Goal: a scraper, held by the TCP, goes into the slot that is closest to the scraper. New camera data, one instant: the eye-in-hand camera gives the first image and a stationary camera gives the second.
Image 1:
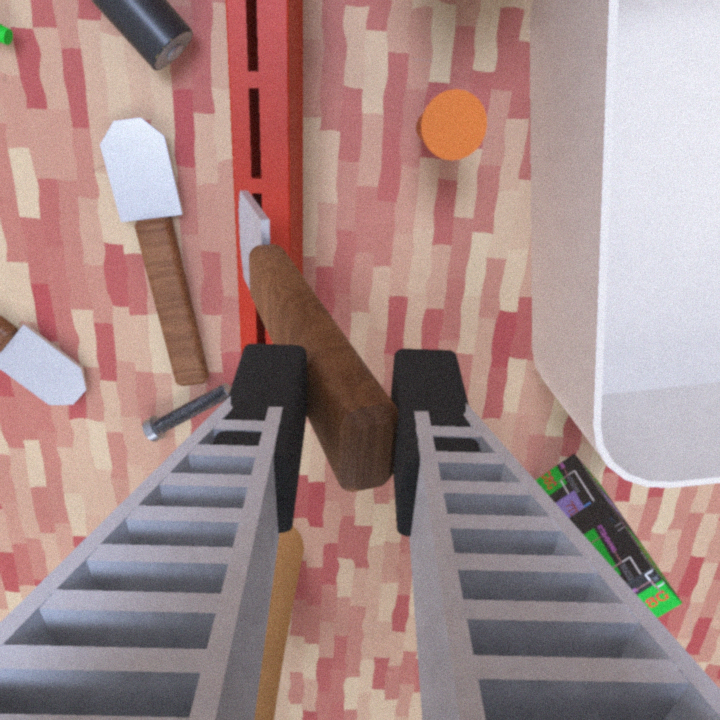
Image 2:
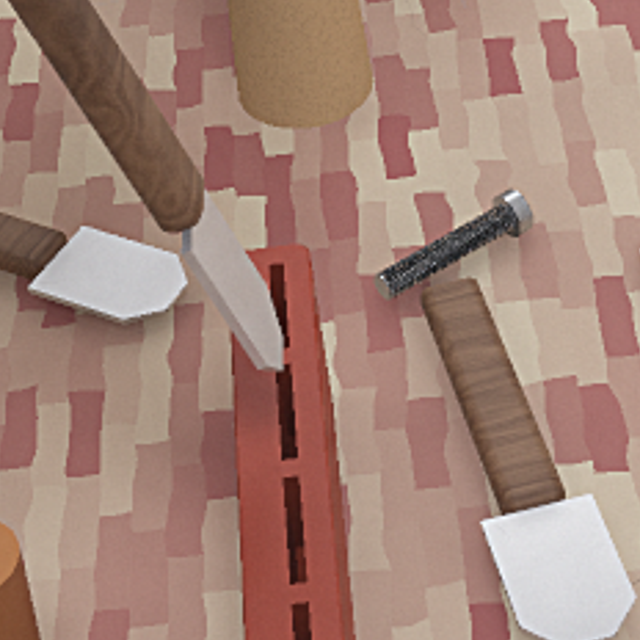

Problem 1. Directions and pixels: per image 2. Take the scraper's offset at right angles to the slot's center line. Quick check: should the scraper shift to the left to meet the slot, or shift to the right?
It should shift to the left.
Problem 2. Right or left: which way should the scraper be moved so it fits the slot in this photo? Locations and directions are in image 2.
left
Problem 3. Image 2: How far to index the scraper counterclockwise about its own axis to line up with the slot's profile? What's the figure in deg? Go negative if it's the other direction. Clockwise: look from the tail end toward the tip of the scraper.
0
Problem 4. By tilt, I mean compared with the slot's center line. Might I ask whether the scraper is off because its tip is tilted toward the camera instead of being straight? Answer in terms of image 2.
Yes
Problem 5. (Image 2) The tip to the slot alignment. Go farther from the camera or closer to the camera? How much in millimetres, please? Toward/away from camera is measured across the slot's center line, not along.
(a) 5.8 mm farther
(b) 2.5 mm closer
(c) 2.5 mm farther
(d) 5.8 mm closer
a
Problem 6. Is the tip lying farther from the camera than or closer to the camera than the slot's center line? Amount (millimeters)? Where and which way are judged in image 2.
5.8 mm closer
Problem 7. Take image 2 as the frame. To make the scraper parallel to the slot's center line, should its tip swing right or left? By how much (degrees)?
19 degrees left
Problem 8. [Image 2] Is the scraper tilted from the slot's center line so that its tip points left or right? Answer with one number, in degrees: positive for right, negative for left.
19
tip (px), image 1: x=241, y=227
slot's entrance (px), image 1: x=258, y=234
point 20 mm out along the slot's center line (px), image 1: x=248, y=244
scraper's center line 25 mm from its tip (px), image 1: x=255, y=253
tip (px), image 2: x=280, y=354
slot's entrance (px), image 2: x=286, y=410
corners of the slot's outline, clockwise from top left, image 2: x=275, y=365, x=290, y=363, x=298, y=458, x=281, y=460
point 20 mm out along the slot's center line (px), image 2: x=274, y=345
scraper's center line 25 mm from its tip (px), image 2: x=223, y=265
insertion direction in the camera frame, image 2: [0.10, 0.70, 0.70]
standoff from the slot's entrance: 23.2 mm
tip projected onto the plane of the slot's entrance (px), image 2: x=294, y=429
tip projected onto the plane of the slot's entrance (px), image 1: x=253, y=217
